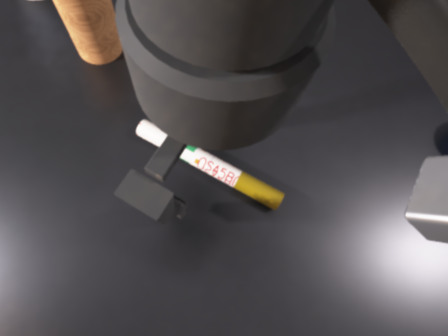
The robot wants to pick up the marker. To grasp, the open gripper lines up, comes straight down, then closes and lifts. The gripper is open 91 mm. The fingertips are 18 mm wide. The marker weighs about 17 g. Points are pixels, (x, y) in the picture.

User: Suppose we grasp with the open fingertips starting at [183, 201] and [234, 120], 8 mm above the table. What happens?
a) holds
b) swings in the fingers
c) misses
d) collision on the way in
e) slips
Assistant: a
